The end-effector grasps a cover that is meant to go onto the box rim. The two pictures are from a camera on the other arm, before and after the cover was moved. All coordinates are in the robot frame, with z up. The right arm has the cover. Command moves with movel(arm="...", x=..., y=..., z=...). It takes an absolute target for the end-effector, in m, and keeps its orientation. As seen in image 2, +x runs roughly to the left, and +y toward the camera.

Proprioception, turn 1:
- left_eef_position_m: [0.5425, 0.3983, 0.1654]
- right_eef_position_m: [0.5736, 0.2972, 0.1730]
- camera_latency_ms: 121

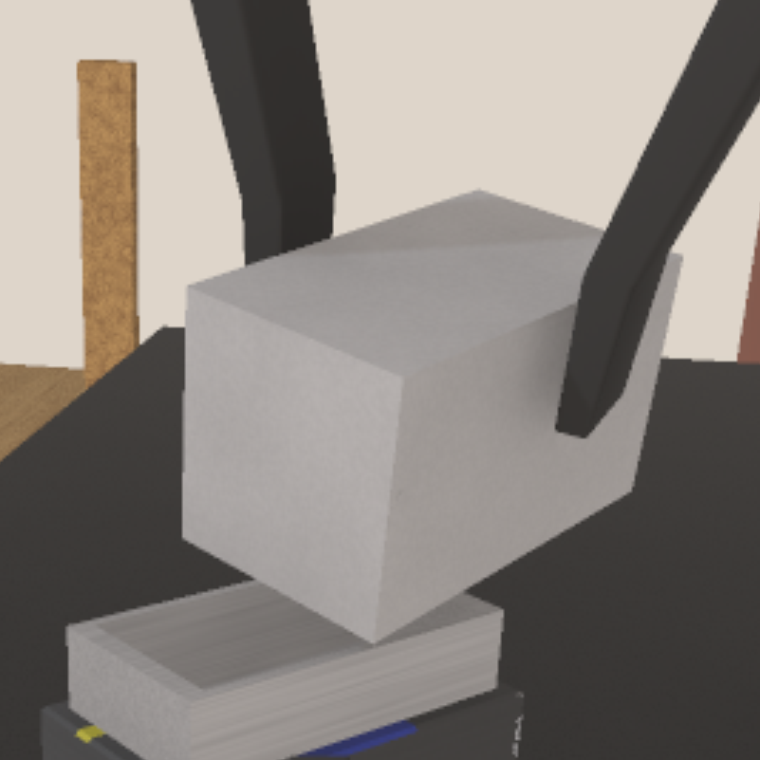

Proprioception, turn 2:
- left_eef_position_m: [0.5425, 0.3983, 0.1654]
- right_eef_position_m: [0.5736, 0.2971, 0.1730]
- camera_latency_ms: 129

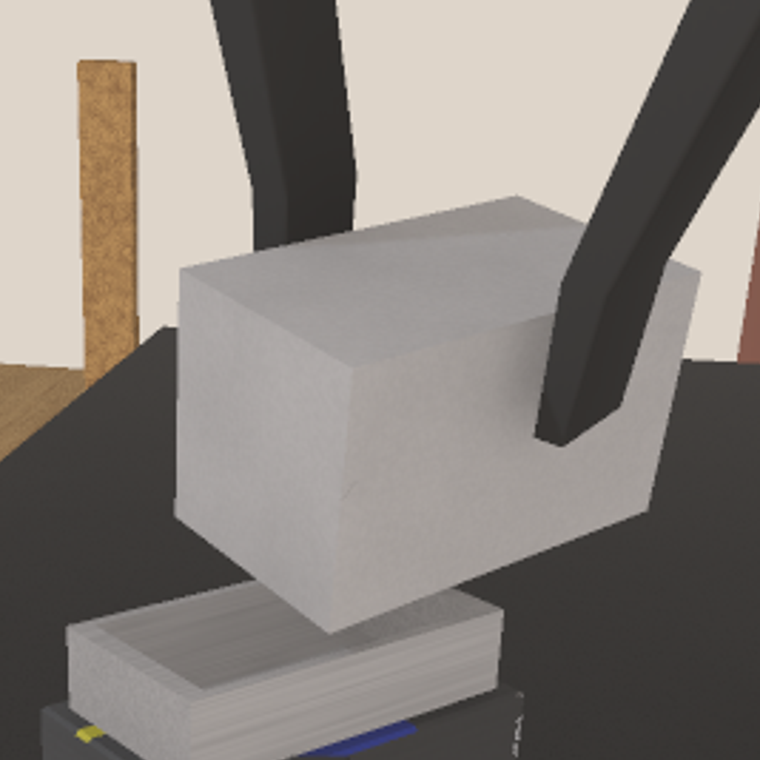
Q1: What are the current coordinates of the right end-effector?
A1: [0.5736, 0.2971, 0.1730]
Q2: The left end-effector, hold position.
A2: movel(arm="left", x=0.5425, y=0.3983, z=0.1654)
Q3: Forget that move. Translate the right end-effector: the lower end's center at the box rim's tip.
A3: movel(arm="right", x=0.5889, y=0.3133, z=0.1630)
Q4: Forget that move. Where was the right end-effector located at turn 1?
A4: [0.5736, 0.2972, 0.1730]
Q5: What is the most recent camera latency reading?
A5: 129 ms
